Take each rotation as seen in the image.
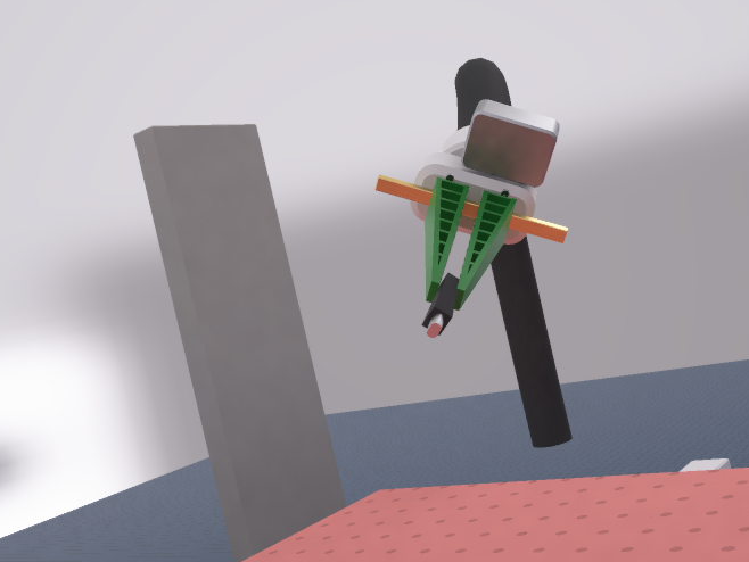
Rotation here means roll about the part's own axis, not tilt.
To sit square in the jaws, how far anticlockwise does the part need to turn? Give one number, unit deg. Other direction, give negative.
16

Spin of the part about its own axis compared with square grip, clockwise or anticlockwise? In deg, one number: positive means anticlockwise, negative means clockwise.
-16
